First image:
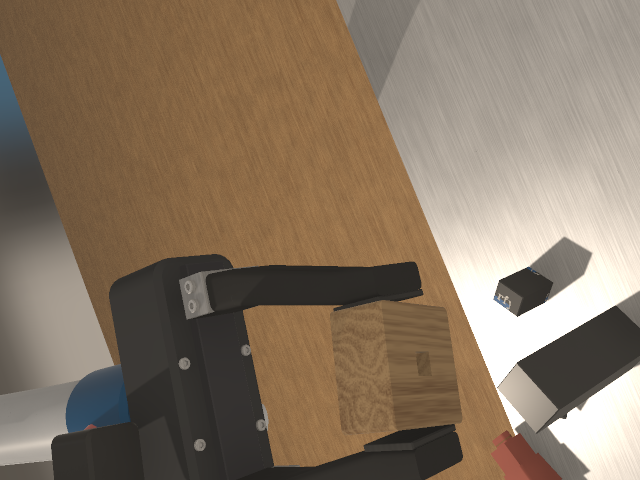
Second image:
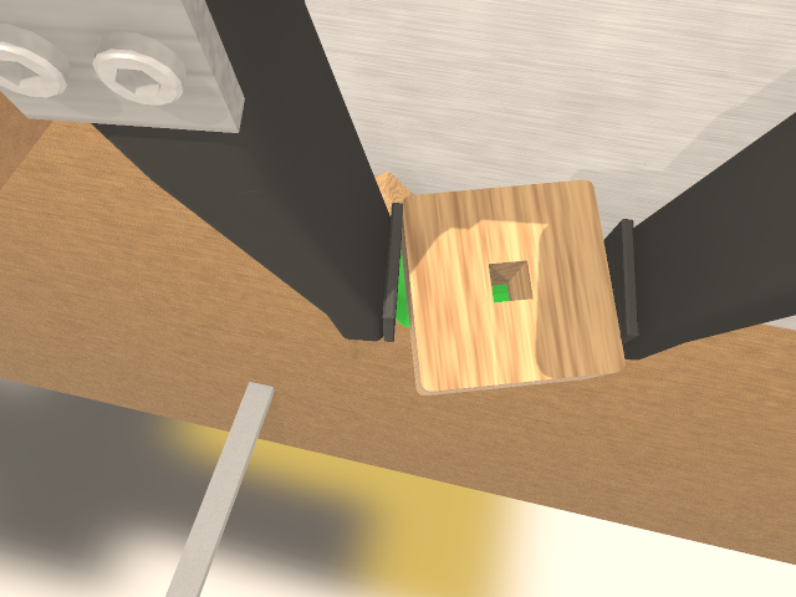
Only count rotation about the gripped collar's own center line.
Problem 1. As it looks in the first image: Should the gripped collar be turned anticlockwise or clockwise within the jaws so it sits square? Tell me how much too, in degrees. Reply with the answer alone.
anticlockwise, 10°
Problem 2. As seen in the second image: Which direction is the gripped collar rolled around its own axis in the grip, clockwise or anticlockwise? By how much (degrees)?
anticlockwise, 10°
